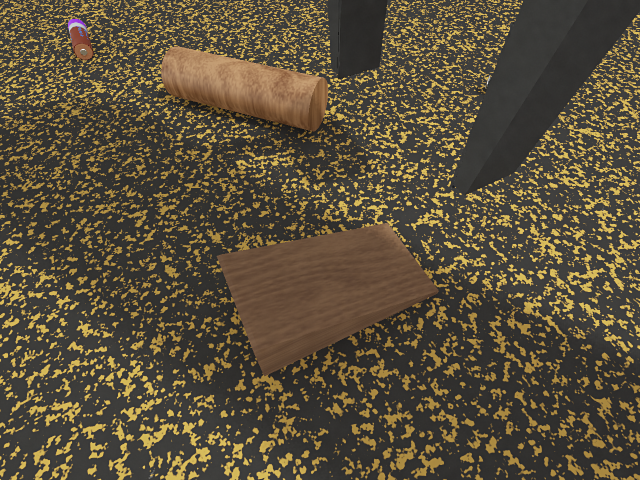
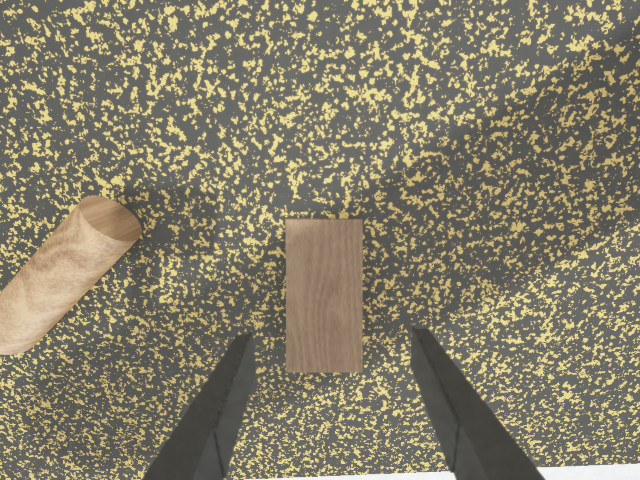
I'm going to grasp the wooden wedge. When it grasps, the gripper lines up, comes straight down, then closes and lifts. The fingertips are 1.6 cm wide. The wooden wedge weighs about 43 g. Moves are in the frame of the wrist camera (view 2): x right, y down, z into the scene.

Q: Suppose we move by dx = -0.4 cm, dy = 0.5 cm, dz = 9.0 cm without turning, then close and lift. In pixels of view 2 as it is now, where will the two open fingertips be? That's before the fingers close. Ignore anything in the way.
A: (277, 310) and (364, 307)

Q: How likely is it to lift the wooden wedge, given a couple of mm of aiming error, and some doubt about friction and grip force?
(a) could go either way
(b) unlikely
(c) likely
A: c
